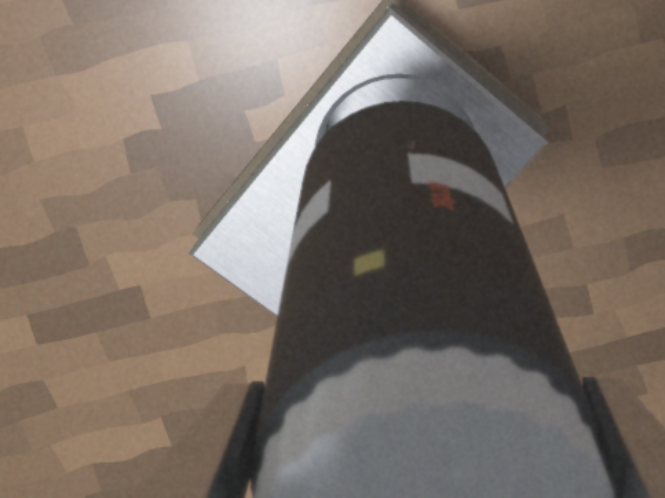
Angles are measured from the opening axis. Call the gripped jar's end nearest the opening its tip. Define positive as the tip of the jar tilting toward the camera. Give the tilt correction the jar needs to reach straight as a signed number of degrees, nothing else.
-6.2
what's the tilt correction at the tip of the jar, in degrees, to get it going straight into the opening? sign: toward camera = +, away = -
-6.2°
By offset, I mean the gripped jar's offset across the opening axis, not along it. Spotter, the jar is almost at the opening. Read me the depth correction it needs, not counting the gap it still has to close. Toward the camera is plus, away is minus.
-8.1 mm
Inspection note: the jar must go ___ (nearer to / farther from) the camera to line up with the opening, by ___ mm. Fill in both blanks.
Farther from, 8.1 mm
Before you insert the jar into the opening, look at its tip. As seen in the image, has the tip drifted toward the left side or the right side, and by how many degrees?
The left side, 3.2 degrees
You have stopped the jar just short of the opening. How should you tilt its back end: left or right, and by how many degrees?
Left, 3.2°
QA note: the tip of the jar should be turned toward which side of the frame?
Right
